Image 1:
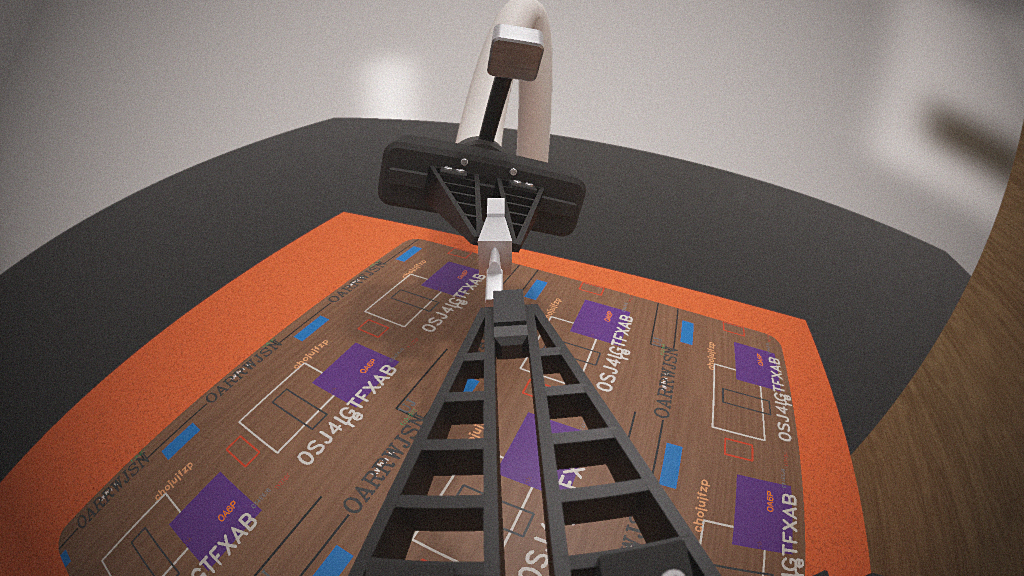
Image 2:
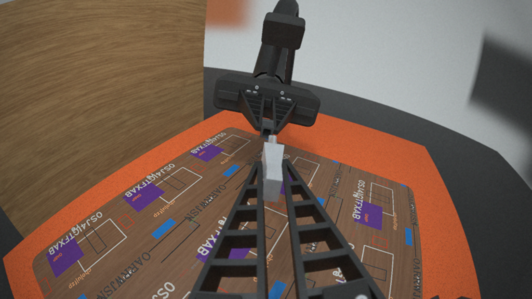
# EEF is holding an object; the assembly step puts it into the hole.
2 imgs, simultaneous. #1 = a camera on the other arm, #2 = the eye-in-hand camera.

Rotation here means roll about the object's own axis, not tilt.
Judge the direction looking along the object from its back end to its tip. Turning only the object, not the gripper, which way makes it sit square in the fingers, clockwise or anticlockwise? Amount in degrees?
Anticlockwise, 14°
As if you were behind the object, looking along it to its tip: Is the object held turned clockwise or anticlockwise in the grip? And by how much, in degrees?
Clockwise, 14°
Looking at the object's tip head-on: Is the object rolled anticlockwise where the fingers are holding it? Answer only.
Yes
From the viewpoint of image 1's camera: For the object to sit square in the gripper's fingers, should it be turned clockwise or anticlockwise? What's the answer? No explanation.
Clockwise
